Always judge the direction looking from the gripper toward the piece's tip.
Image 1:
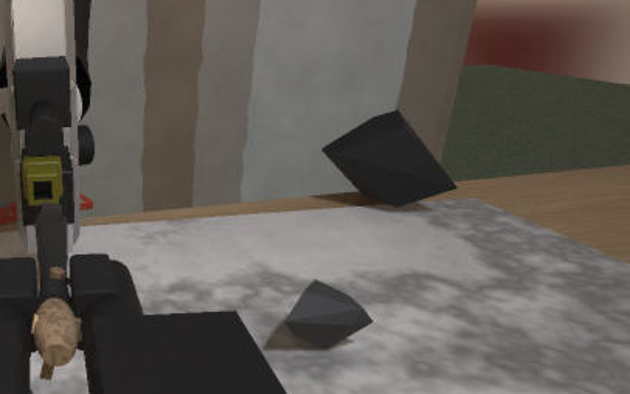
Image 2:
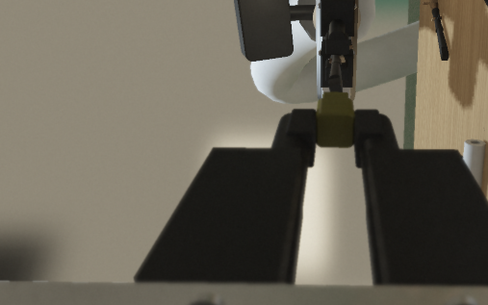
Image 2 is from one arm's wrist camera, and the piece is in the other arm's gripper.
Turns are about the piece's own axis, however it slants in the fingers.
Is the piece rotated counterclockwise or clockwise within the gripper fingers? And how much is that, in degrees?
Clockwise, 15°
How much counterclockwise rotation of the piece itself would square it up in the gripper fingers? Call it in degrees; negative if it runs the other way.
15
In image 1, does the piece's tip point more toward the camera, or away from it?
Away
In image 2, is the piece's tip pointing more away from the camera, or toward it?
Toward
